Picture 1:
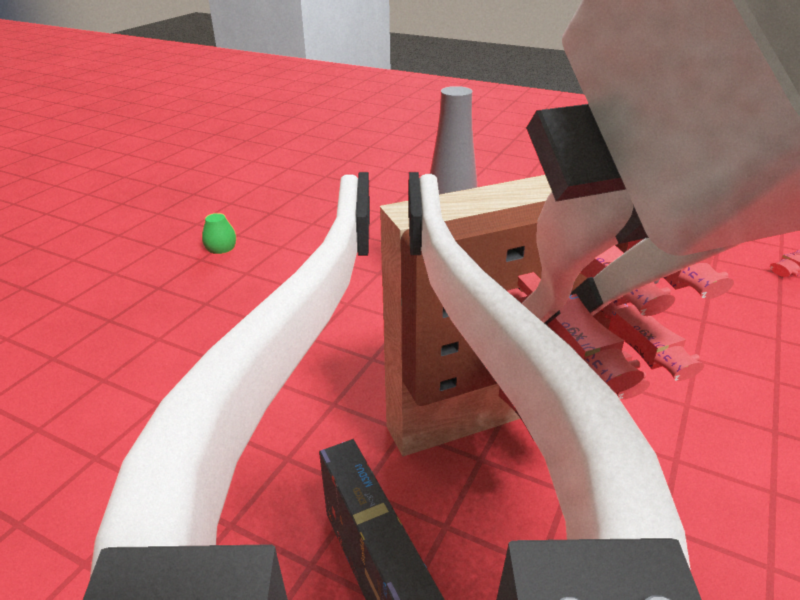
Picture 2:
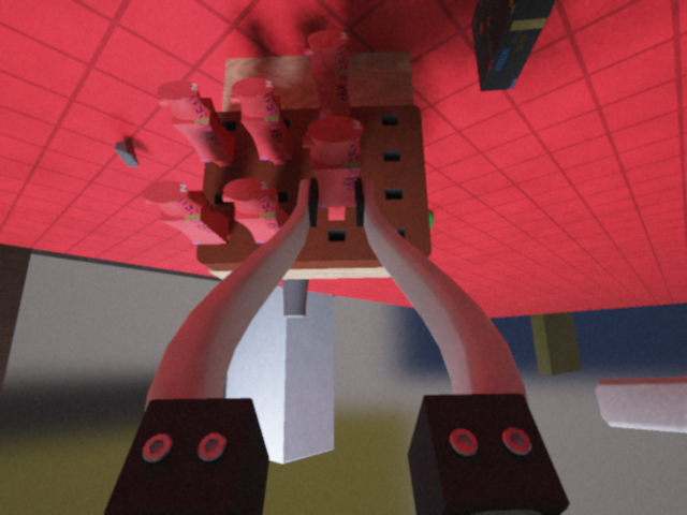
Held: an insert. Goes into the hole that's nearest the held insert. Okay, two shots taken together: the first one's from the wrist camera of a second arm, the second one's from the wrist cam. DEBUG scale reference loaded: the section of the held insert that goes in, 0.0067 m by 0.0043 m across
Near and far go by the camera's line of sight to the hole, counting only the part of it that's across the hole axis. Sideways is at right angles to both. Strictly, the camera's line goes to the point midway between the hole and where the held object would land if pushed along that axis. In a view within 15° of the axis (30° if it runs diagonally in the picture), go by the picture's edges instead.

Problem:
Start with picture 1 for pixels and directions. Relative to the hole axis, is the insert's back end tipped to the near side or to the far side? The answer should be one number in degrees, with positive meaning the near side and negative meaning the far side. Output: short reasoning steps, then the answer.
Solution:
If it were straight, the insert would be seen about 46° from end-on
It's seen about 44° from end-on
Its back end leans 46 - 44 = 2° to the near side, so its tip points to the far side
So: 2
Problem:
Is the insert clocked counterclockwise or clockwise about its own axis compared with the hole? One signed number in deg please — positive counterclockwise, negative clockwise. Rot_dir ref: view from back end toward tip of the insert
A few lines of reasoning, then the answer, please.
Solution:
Across its tip, its midline runs from [517, 280] to [533, 276]
Matched to the hole, that would run from [517, 280] to [532, 277]
So it's rolled about 2° counterclockwise
So: 2
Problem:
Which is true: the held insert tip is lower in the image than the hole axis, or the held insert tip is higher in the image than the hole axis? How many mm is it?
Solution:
4.5 mm lower
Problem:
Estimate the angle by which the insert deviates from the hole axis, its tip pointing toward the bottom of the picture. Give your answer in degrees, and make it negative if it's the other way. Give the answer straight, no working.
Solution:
-2
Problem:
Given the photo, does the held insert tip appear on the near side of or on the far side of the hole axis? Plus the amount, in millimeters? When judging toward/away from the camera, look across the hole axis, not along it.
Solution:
4.1 mm to the far side
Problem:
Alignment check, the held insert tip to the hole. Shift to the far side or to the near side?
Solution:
Near side
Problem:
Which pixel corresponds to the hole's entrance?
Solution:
[515, 253]
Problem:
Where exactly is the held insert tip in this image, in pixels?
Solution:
[525, 278]
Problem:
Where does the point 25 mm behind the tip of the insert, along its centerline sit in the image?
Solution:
[559, 314]
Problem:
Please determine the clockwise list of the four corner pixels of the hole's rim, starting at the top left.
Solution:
[507, 249], [524, 246], [523, 257], [506, 261]
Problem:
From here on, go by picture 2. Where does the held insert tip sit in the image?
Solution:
[336, 215]
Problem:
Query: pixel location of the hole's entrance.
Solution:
[336, 235]
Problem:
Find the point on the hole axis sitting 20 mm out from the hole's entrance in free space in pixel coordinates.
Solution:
[334, 219]
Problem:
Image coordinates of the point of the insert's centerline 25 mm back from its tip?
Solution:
[336, 190]
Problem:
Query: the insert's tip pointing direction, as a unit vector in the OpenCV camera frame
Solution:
[-0.01, 0.26, 0.96]
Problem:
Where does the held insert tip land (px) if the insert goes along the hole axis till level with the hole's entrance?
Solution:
[337, 222]
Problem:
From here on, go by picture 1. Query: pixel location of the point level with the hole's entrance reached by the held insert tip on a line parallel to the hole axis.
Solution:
[513, 267]
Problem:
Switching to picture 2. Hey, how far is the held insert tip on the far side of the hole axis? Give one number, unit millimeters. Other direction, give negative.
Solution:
5.9
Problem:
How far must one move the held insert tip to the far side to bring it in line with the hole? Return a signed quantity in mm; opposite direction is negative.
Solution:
-5.9
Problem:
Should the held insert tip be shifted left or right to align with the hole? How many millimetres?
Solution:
1.3 mm left
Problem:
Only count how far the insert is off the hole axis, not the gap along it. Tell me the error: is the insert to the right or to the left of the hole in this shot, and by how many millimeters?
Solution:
To the right, 1.3 millimeters
